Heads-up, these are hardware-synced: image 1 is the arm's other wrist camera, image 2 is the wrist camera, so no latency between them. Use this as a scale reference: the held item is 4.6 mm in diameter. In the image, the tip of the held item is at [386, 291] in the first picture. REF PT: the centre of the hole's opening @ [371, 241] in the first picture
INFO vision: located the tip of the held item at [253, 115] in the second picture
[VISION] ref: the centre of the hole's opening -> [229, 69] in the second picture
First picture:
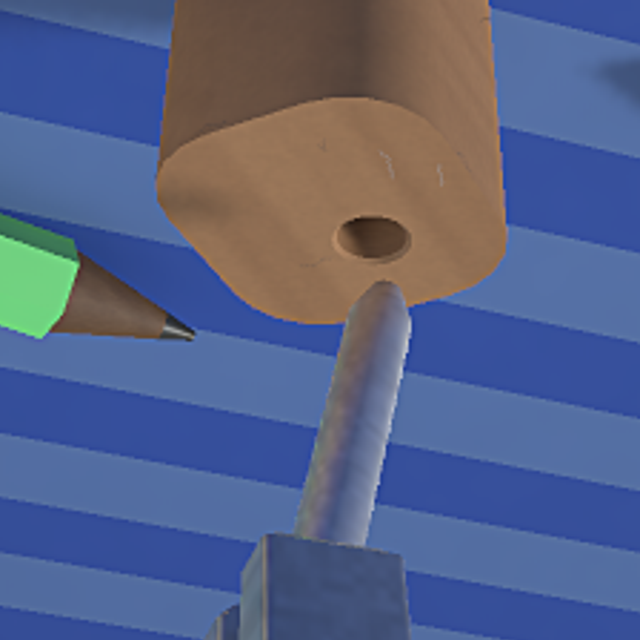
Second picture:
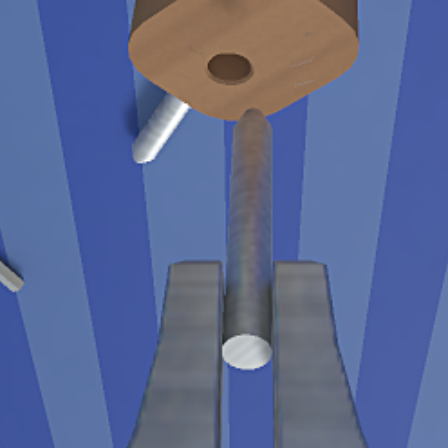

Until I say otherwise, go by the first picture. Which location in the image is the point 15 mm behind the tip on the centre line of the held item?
[344, 469]

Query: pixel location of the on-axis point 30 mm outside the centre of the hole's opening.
[374, 633]

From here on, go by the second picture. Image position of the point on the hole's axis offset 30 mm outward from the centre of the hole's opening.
[211, 308]

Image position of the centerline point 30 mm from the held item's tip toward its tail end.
[247, 337]

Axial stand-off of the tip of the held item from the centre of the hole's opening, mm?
6.6 mm

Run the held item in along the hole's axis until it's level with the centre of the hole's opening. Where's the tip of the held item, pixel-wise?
[255, 70]

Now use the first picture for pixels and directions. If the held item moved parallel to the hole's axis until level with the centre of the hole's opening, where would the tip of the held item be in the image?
[385, 216]

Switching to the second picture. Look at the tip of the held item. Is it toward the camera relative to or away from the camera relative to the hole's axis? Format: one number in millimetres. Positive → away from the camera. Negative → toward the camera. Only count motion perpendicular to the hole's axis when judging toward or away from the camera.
-0.2

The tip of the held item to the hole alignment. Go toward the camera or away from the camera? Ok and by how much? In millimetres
away, 0.2 mm

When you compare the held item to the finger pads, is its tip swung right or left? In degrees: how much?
right, 1 deg

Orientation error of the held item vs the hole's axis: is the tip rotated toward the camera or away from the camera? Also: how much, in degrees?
away, 12 deg

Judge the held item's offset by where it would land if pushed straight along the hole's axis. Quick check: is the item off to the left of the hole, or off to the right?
It's off to the right.
